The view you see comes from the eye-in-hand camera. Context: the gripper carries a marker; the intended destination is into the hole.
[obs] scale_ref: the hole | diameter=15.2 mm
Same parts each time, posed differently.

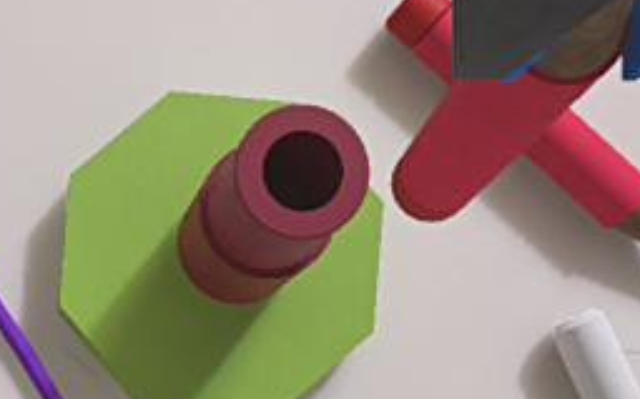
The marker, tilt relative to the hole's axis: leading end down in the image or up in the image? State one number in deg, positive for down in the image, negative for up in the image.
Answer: 0
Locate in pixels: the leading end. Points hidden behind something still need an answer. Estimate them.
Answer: (430, 184)

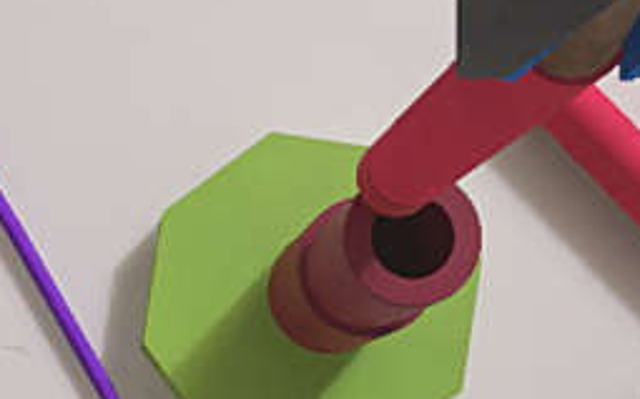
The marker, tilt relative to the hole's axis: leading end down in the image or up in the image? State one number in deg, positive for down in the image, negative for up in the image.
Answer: 0
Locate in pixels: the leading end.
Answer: (394, 178)

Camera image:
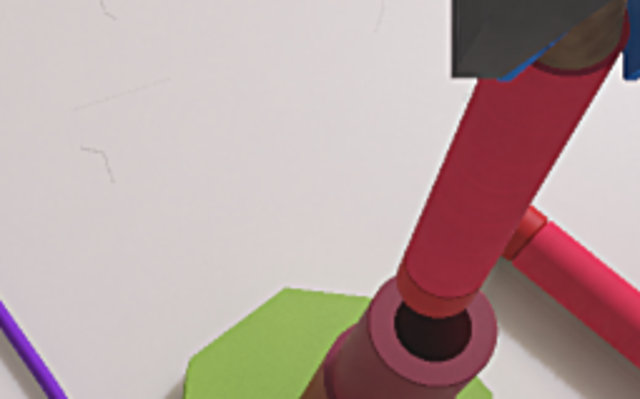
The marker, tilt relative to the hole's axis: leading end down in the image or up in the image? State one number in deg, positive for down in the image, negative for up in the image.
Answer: 0
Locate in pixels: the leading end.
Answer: (436, 281)
